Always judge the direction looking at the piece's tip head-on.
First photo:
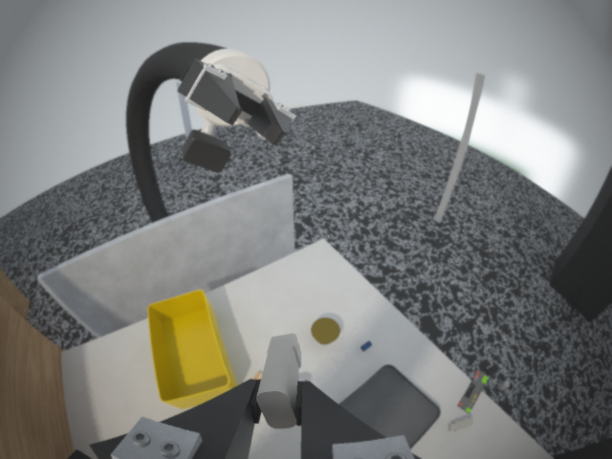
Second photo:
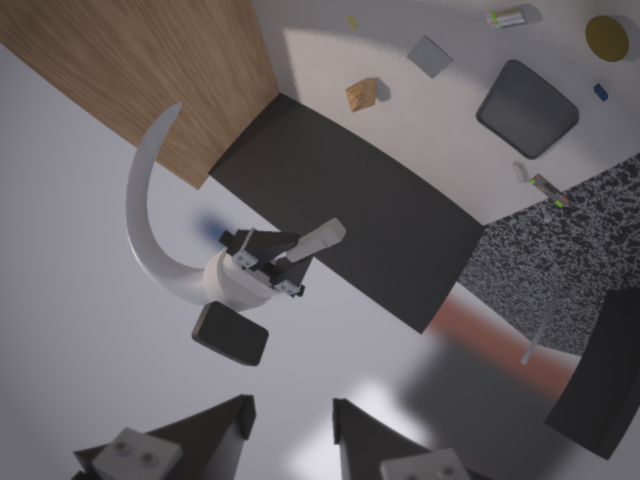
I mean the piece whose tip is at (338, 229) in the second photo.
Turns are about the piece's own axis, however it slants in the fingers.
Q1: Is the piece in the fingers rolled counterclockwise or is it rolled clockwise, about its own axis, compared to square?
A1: Clockwise
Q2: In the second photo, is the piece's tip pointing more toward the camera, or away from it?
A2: Toward
